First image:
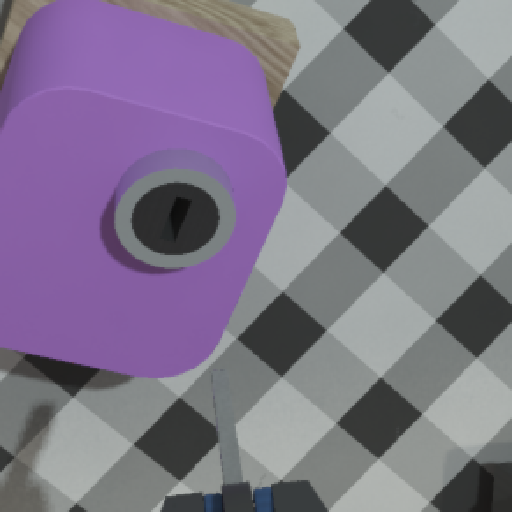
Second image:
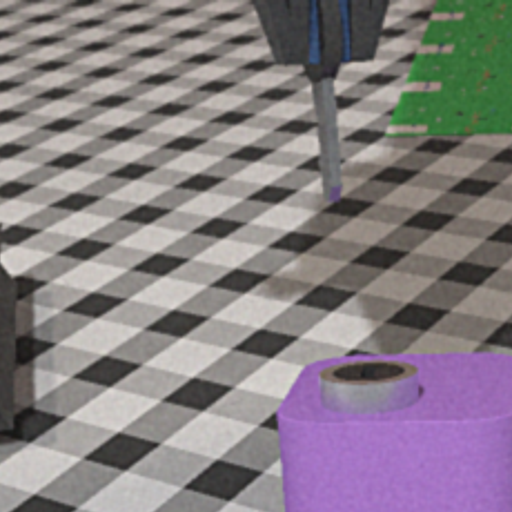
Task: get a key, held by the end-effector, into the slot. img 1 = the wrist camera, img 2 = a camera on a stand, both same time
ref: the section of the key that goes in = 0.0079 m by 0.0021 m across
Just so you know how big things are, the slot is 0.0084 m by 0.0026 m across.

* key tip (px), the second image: (332, 200)
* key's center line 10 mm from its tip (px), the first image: (226, 435)
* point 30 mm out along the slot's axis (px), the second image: (359, 212)
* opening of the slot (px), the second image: (368, 371)
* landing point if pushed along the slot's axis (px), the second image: (342, 371)
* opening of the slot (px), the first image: (175, 219)
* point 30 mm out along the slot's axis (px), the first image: (183, 354)
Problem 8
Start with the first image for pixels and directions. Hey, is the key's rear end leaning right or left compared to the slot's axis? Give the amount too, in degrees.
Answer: 1 degree right
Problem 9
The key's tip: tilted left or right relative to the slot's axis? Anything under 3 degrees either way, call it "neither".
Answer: neither
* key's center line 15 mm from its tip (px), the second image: (325, 115)
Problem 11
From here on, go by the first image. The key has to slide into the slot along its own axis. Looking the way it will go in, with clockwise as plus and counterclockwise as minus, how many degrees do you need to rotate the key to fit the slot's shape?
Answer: +24°
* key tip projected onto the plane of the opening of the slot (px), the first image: (204, 229)
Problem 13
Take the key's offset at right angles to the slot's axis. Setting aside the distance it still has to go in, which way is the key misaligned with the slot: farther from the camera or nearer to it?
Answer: Farther
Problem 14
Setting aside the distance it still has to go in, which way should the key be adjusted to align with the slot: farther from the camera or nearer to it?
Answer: Nearer
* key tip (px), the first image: (219, 376)
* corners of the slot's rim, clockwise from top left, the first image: (176, 196), (192, 200), (174, 242), (159, 238)
